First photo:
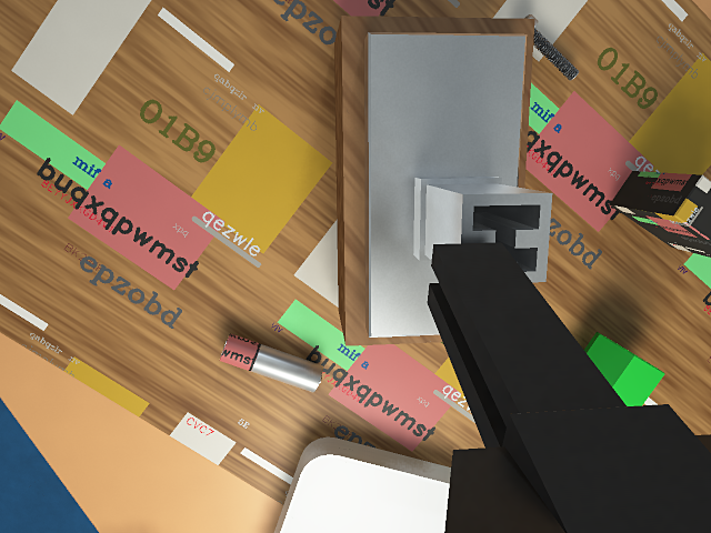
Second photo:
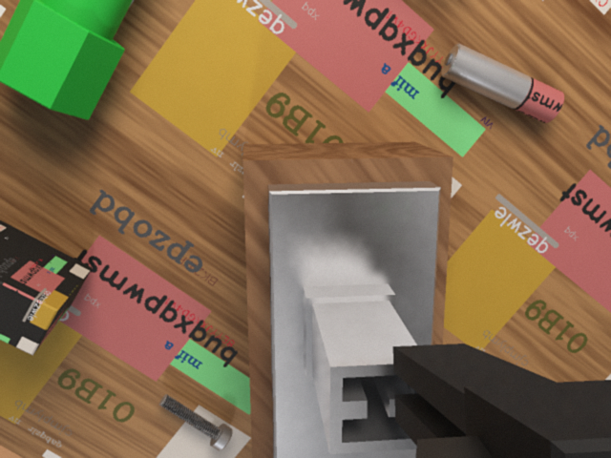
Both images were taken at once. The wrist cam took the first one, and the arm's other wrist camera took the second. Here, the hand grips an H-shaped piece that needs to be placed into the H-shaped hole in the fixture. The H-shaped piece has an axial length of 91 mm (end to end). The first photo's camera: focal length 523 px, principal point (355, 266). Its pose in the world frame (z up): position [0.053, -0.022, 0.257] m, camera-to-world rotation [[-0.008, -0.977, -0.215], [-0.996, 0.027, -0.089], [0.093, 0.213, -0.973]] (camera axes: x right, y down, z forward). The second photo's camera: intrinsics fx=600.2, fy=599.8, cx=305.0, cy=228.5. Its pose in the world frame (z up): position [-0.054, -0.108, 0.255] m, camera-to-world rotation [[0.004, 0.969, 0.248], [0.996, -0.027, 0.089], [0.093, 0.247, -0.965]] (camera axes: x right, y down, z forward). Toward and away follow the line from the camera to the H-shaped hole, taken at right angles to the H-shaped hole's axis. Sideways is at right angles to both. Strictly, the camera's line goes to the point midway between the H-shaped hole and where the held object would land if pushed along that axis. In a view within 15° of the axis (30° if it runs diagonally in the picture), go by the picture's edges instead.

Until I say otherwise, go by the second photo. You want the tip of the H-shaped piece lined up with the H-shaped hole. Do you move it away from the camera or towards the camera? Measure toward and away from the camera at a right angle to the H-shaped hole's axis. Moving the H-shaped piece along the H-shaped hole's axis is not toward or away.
Away
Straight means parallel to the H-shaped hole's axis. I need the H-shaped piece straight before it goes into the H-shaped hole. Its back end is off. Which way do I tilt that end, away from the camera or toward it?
Away from the camera.
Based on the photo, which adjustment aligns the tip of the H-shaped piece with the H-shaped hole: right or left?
Left
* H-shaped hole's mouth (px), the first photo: (505, 239)
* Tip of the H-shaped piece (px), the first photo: (463, 273)
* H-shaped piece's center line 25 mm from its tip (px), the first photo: (493, 327)
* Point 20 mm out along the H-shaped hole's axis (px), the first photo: (536, 252)
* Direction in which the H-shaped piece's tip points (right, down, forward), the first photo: [-0.10, -0.49, 0.87]
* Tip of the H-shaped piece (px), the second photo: (430, 381)
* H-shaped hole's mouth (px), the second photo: (378, 408)
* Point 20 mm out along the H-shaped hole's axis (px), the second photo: (396, 456)
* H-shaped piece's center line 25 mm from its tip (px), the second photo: (463, 406)
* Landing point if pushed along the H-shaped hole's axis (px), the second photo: (426, 376)
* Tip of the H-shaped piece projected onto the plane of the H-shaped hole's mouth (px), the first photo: (460, 271)
